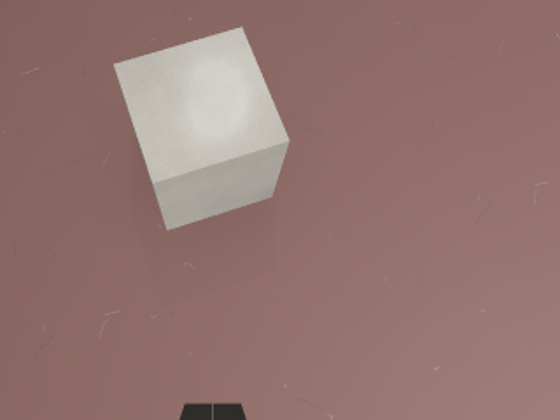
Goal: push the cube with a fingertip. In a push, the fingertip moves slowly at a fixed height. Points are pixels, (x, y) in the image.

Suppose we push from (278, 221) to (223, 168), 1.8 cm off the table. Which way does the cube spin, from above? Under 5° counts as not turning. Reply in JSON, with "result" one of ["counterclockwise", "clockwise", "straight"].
{"result": "straight"}
